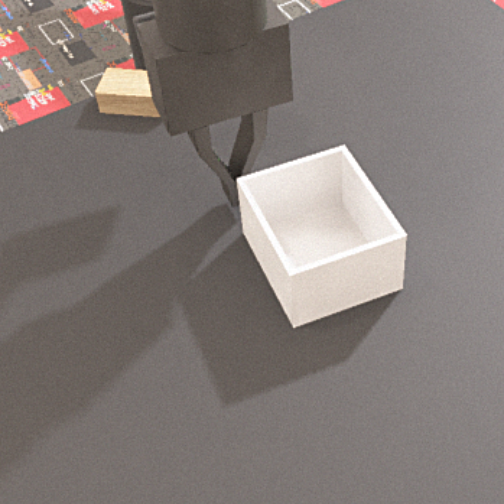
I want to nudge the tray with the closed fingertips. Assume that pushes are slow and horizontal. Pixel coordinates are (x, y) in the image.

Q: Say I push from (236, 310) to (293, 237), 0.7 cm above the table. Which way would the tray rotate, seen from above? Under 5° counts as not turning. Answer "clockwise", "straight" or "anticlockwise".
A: clockwise
